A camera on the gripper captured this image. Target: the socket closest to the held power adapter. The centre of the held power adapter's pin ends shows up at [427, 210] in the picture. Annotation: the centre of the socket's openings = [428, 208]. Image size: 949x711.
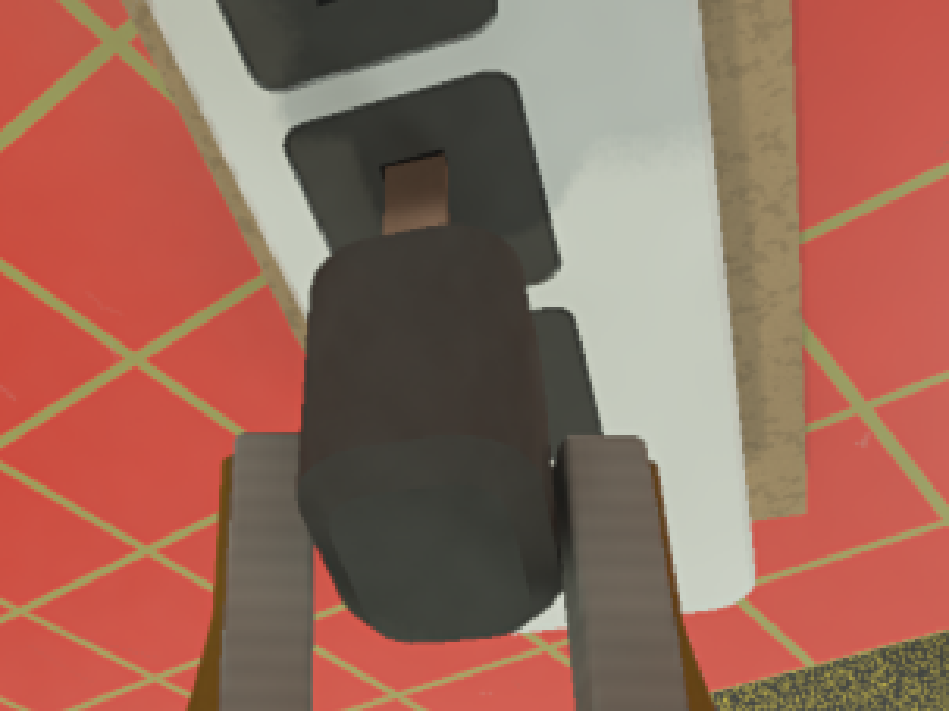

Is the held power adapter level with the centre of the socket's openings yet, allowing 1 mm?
Yes

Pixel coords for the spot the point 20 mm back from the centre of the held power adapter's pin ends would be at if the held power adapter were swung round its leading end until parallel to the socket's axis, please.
[432, 348]

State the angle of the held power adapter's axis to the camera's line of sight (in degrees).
40

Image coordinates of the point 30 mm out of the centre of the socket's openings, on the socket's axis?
[435, 423]

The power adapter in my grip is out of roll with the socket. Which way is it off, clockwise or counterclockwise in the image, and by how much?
Clockwise, by 3°.

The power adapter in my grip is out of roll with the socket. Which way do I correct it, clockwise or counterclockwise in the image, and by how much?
Counterclockwise, by 3°.

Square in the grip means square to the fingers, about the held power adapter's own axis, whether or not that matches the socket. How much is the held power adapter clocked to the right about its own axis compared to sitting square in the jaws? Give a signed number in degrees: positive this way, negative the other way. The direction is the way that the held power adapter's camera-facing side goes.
-16

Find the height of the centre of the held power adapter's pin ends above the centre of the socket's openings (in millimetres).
0.5

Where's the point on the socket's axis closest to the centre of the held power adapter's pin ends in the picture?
[428, 211]

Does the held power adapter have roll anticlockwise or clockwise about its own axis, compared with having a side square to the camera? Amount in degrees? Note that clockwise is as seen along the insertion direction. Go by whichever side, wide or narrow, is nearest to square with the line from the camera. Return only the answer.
11 degrees anticlockwise

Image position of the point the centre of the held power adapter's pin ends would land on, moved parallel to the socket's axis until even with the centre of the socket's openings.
[427, 207]

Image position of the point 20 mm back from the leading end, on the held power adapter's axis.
[430, 341]

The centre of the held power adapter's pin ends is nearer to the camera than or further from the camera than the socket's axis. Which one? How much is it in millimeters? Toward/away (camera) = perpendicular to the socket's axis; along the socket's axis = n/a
0.1 mm nearer

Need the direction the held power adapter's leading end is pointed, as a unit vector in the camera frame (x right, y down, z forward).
[0.08, -0.80, 0.59]

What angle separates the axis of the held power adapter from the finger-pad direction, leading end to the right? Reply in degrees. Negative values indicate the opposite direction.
+2

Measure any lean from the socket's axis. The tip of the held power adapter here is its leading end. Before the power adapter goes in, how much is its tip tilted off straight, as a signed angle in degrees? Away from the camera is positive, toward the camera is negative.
+3°

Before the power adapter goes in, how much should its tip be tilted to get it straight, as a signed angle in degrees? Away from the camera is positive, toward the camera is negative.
-3°
